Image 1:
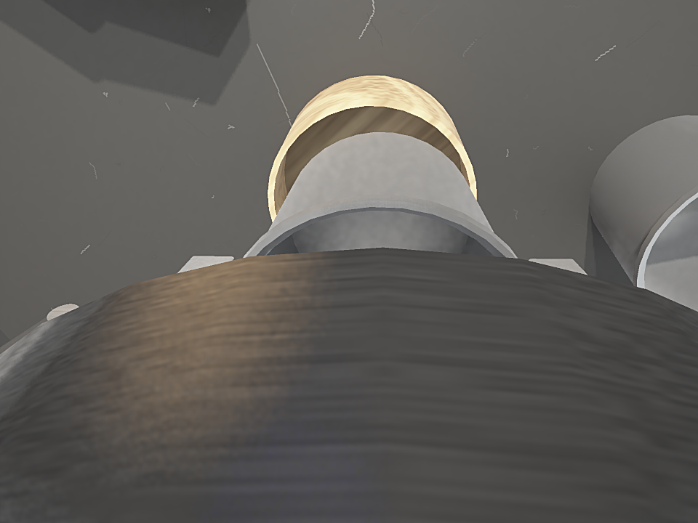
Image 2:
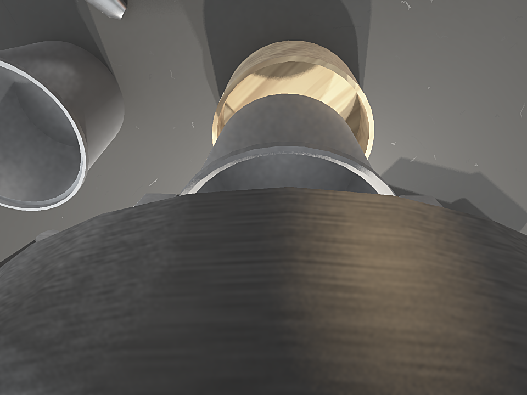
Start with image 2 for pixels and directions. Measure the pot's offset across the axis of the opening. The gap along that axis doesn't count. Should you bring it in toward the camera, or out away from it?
In toward the camera
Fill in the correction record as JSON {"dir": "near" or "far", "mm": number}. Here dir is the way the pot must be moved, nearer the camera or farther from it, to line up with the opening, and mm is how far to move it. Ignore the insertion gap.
{"dir": "near", "mm": 1.8}
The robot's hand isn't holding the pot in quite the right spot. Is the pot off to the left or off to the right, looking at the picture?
It's off to the left.
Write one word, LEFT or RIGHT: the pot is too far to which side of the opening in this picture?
LEFT
